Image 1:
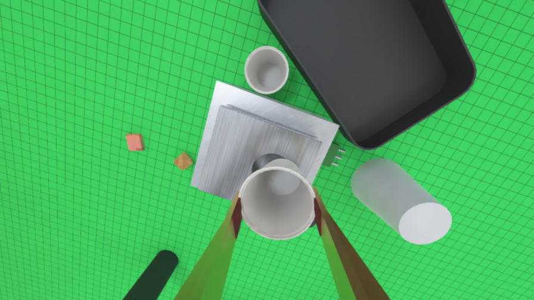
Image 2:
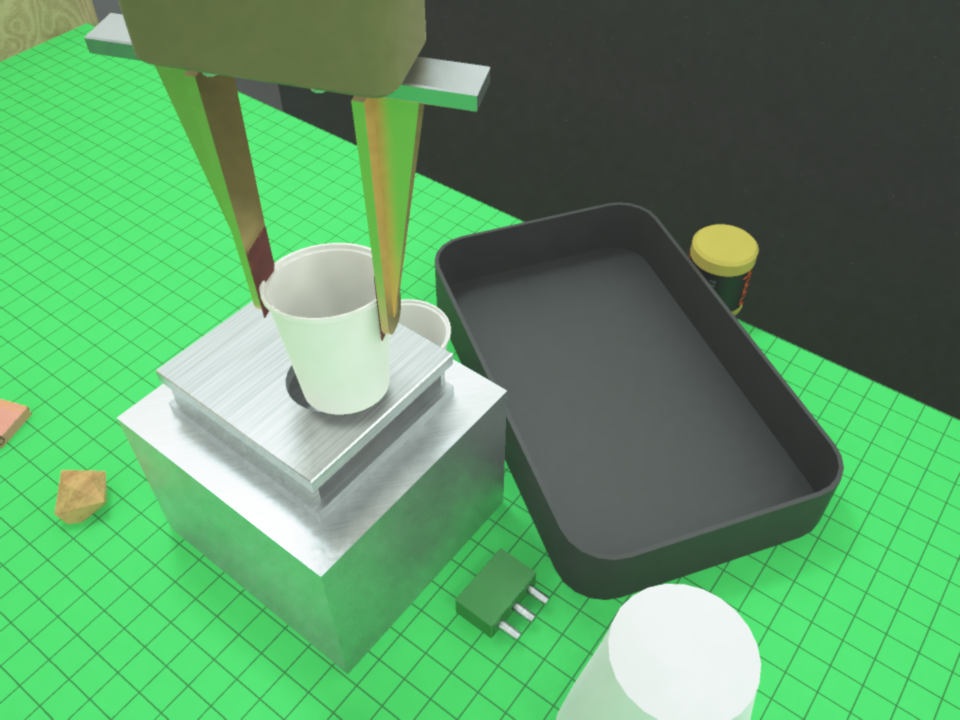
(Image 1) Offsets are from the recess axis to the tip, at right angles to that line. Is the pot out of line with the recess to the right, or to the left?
right
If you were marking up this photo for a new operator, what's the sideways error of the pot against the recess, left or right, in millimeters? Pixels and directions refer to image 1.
Right, 9.9 mm
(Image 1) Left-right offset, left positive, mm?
-9.9 mm
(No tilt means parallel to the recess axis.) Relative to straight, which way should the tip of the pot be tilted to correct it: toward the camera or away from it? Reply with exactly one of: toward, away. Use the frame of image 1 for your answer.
toward
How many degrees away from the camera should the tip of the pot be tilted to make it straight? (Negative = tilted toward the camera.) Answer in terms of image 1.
-6°
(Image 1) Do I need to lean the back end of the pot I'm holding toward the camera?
No.
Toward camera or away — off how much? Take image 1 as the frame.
3.4 mm away from the camera.
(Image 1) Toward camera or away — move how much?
3.4 mm toward the camera.
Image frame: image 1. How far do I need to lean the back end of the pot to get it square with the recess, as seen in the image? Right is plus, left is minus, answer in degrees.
5°
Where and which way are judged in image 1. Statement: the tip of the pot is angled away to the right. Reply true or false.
true
